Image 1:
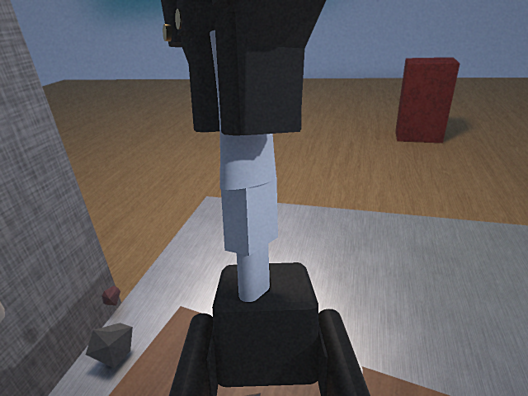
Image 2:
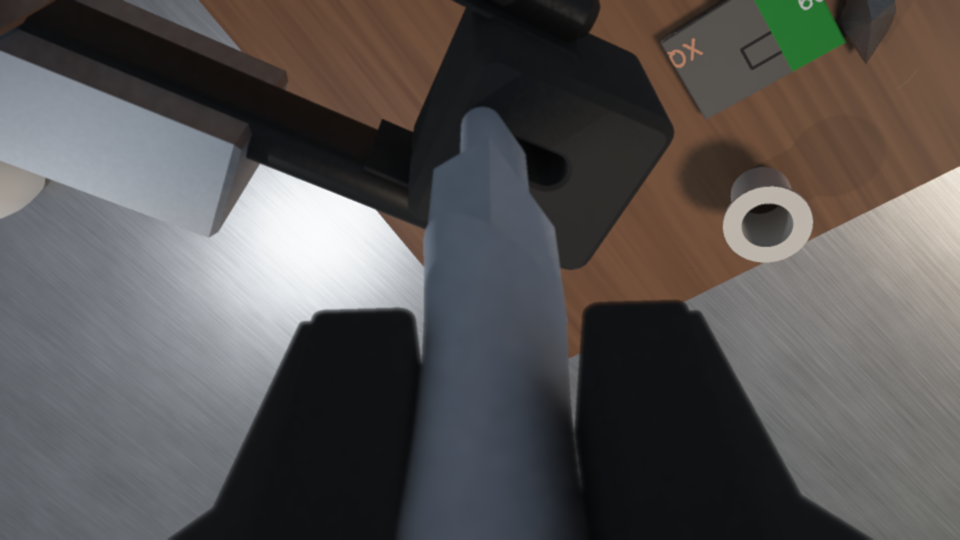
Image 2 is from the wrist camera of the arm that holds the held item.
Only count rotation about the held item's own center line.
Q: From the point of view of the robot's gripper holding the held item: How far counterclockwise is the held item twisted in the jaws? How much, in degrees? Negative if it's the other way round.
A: 31

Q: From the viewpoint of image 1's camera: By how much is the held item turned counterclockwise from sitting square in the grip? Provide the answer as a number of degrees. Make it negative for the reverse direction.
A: 31
